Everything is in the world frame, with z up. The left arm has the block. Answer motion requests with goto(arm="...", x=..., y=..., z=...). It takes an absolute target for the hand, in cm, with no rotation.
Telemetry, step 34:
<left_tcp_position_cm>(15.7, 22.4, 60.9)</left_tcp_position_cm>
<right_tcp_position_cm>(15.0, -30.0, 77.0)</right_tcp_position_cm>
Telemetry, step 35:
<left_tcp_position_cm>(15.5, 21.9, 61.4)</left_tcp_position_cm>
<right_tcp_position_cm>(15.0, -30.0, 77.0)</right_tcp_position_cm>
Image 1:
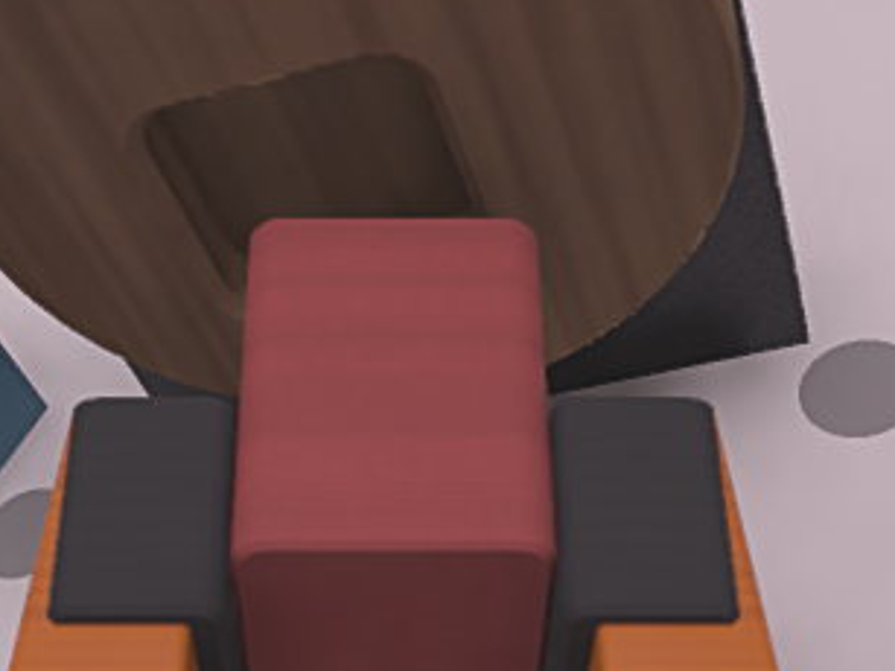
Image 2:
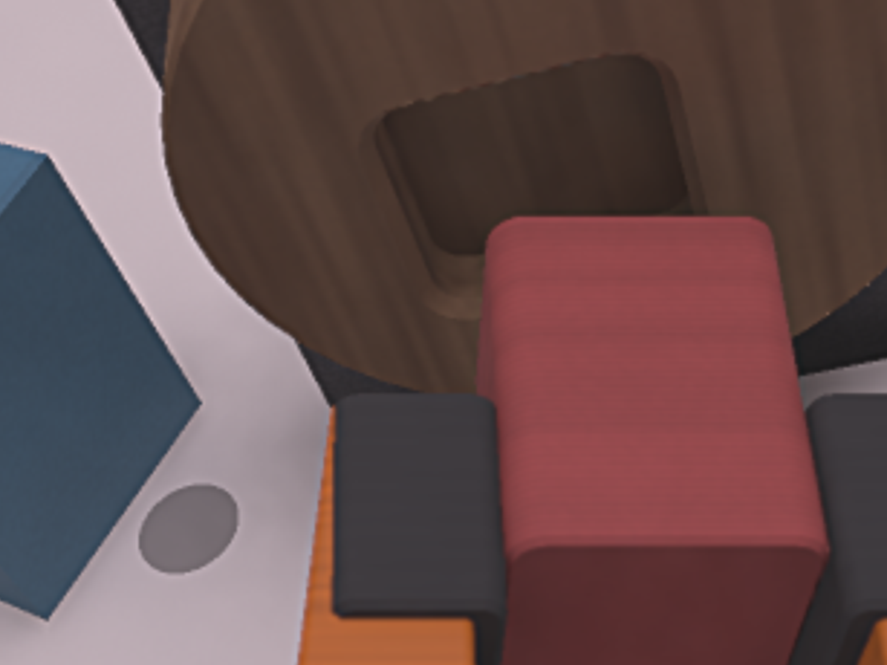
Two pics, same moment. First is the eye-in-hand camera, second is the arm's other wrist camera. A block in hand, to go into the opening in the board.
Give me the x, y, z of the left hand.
(15.5, 21.9, 61.4)
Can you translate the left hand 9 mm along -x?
goto(arm="left", x=14.6, y=21.9, z=61.4)
